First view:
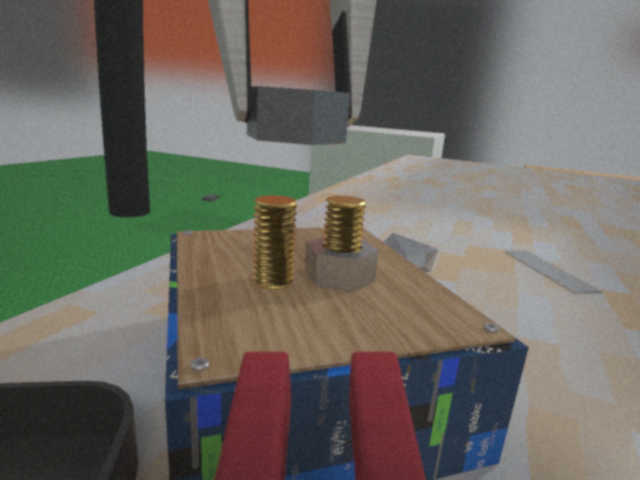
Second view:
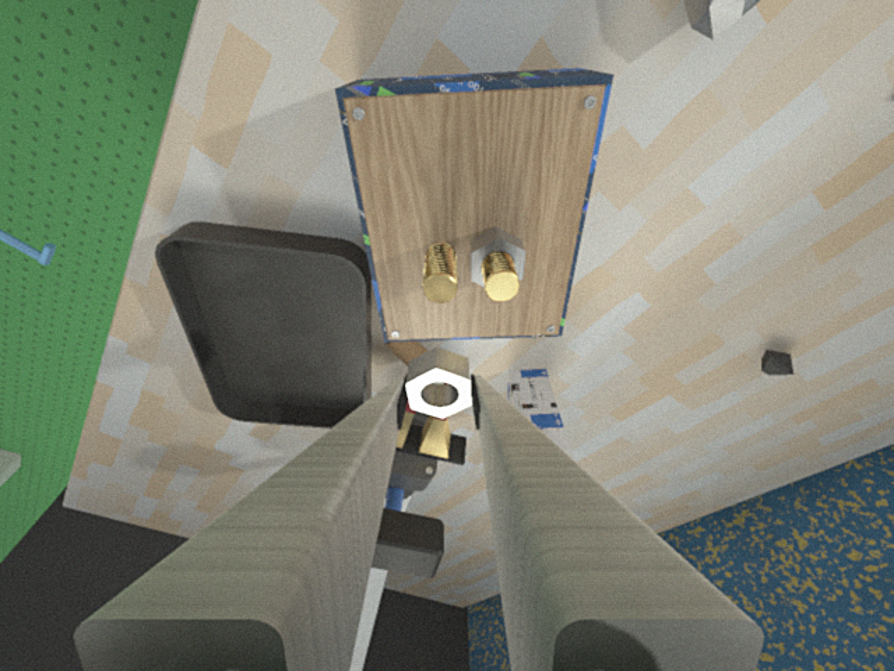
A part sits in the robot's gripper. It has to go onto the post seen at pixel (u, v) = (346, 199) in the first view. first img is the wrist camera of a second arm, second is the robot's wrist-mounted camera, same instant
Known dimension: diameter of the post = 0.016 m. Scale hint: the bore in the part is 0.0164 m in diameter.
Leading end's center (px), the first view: (295, 139)
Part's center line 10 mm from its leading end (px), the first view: (296, 103)
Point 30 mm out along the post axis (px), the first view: (353, 119)
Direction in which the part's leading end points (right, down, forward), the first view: [-0.07, 0.95, 0.31]
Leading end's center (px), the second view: (440, 371)
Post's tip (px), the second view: (502, 287)
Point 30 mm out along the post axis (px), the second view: (511, 328)
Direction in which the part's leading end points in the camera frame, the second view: [0.00, -0.63, 0.78]
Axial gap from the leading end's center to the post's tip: 24 mm
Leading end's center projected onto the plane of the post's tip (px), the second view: (440, 336)
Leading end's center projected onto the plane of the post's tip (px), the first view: (291, 220)
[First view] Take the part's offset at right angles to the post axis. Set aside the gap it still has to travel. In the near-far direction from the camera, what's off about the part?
It's too near the camera.
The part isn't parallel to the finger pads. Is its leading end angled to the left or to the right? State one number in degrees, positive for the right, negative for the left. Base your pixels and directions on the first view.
0.0
